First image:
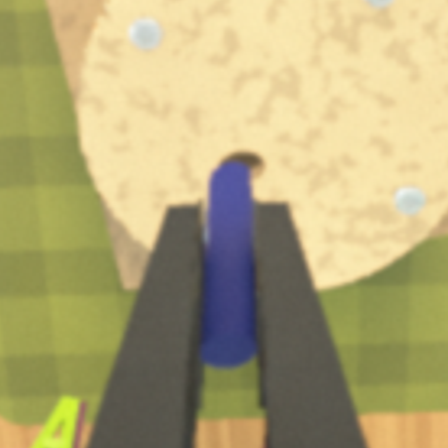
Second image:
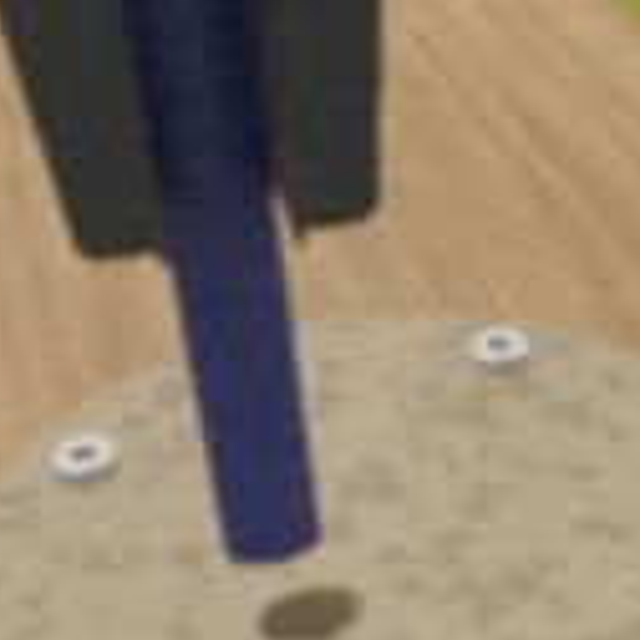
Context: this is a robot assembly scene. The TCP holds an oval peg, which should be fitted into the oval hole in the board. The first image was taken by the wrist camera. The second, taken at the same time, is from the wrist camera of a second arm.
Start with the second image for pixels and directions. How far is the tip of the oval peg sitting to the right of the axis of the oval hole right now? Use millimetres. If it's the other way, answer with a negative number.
-2
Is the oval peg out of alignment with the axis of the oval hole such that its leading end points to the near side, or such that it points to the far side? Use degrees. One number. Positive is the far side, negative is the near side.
0
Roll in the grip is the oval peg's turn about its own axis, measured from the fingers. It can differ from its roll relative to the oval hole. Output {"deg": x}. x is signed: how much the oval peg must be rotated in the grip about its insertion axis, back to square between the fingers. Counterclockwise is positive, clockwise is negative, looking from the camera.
{"deg": -10}
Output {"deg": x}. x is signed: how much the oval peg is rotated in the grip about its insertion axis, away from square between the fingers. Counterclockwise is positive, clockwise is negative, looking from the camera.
{"deg": 10}
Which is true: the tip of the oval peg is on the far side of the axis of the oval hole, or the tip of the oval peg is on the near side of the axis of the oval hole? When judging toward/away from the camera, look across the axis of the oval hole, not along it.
Far side
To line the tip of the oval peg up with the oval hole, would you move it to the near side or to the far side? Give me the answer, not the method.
Near side
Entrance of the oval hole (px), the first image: (241, 167)
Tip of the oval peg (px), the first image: (230, 177)
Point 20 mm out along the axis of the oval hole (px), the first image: (242, 218)
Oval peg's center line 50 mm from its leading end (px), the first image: (228, 334)
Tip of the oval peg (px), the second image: (273, 542)
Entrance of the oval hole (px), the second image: (311, 614)
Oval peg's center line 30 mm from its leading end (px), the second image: (208, 150)
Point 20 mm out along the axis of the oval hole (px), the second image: (278, 388)
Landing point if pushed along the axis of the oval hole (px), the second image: (284, 609)
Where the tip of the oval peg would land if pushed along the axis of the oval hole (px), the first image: (230, 161)
